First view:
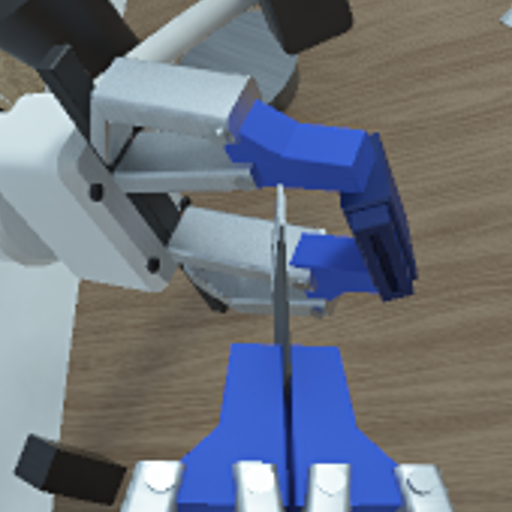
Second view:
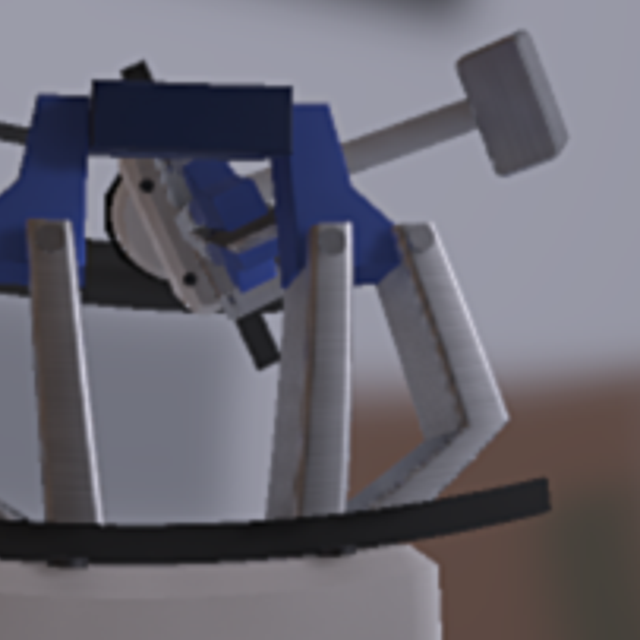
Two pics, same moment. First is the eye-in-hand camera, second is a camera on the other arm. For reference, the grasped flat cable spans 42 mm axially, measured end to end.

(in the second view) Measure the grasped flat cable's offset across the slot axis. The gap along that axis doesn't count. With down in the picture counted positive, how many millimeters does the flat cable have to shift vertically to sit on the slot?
-19.0 mm
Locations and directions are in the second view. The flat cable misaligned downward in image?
Yes
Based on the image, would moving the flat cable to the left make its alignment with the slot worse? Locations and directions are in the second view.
No
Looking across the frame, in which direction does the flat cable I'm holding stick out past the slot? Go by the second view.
To the right.
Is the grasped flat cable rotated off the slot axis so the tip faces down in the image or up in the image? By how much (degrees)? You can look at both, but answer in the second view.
0°
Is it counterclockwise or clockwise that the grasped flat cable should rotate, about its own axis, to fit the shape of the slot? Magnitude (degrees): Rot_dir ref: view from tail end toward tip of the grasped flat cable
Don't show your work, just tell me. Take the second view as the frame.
Counterclockwise, 23°
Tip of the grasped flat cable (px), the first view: [276, 222]
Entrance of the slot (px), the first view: [385, 265]
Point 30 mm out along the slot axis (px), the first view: [402, 381]
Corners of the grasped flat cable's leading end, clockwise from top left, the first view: [277, 185], [283, 185], [275, 255], [270, 255]
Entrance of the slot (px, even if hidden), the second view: [173, 132]
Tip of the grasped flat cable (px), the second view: [290, 227]
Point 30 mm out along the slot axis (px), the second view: [157, 143]
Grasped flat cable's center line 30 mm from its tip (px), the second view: [255, 223]
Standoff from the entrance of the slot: 0.1 mm
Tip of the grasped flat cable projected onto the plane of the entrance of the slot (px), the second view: [290, 227]
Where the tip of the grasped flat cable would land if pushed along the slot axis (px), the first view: [276, 222]
